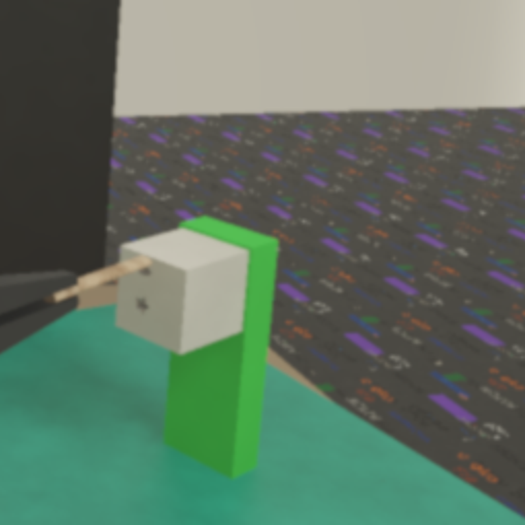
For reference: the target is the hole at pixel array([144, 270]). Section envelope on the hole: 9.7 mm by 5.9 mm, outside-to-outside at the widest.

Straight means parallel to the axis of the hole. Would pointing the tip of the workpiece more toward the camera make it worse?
No
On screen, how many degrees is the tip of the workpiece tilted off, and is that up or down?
2°, up
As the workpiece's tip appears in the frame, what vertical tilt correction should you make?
Tip tilted down
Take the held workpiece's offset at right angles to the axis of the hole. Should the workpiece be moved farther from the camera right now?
Yes
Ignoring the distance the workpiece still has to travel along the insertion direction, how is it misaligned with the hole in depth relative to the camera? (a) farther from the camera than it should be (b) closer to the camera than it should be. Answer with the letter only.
b
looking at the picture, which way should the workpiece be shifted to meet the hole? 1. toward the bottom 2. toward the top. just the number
1
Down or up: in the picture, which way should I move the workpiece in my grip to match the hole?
down
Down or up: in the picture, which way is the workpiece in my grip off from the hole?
up
